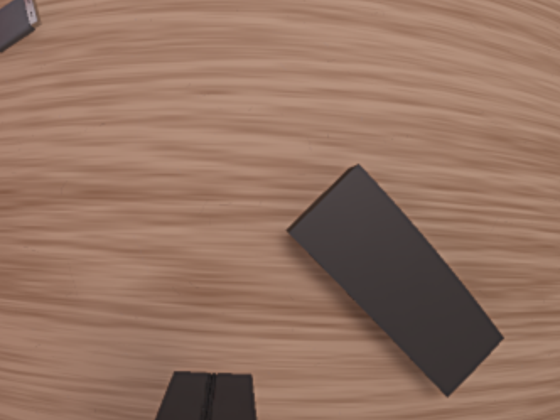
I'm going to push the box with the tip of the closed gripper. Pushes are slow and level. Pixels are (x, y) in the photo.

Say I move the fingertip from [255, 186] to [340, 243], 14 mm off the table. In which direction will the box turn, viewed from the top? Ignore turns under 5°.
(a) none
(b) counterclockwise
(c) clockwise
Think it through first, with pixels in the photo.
In the photo, it goes mostly right.
The center of mass is at [403, 287].
The push's line passes through the center of mass.
Pushing right, through the center of mass, slides it with almost no turn.
Answer: a
